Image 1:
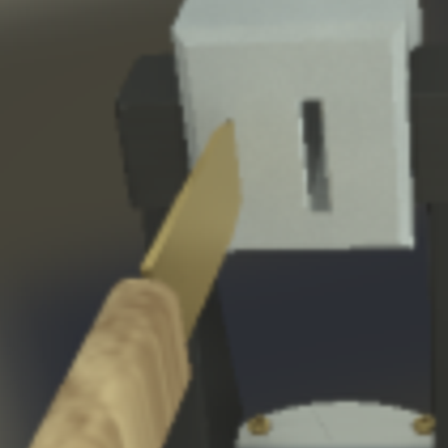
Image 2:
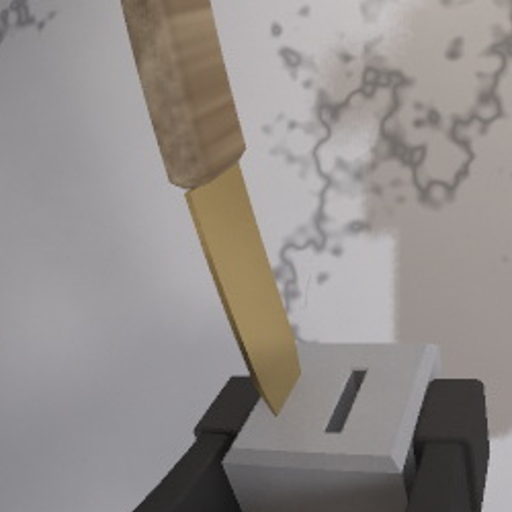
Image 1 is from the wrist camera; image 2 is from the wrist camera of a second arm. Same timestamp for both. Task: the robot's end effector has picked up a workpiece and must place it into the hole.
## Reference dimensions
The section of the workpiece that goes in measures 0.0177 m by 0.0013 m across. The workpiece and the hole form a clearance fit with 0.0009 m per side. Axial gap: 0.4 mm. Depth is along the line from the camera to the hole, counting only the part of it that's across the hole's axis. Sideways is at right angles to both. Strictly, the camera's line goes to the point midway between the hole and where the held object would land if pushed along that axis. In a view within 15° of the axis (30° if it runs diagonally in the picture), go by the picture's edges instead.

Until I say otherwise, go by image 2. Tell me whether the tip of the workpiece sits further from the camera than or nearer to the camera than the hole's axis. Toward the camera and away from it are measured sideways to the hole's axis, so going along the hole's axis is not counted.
Further
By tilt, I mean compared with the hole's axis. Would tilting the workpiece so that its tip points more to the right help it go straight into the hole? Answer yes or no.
no
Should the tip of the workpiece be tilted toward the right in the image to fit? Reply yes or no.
no
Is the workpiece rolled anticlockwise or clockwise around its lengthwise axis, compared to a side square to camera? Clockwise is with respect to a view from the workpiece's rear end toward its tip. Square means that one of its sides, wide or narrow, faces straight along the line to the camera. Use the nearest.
Clockwise
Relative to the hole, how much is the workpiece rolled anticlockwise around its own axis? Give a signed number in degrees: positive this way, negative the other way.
0
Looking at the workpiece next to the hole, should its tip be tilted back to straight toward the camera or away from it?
Its tip should be tilted back away from the camera.
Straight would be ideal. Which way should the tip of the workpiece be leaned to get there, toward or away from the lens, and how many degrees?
Away from the lens, 3°
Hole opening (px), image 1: (315, 158)
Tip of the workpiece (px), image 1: (235, 159)
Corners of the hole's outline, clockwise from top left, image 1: (300, 101), (321, 101), (329, 212), (309, 213)
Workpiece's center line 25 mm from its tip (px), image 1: (194, 244)
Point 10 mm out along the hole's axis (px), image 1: (309, 190)
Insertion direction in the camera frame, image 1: [0.07, -0.63, 0.77]
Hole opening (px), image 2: (346, 398)
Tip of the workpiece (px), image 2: (288, 393)
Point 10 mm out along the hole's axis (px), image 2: (336, 354)
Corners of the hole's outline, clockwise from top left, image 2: (351, 369), (366, 369), (339, 431), (323, 430)
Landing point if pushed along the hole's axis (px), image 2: (289, 395)
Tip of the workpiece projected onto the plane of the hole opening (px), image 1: (236, 158)
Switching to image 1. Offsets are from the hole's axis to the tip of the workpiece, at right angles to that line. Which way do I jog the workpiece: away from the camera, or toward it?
toward
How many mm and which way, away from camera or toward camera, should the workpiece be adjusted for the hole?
2.9 mm toward the camera.
